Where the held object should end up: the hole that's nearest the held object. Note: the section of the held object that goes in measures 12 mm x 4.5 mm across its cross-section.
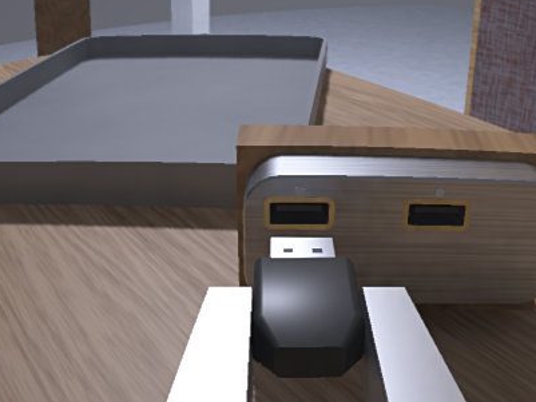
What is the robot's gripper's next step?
It's lined up and straight, so guide it straight in.
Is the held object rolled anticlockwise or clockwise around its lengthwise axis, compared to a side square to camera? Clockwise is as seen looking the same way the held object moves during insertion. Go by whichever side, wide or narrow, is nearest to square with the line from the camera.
clockwise
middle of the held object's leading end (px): [301, 248]
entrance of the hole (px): [299, 213]
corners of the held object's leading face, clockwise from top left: [269, 237], [333, 237], [332, 258], [270, 258]
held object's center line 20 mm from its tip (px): [305, 301]
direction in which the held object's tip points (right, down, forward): [-0.09, -0.51, 0.85]
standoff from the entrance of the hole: 16.1 mm
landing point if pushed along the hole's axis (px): [299, 214]
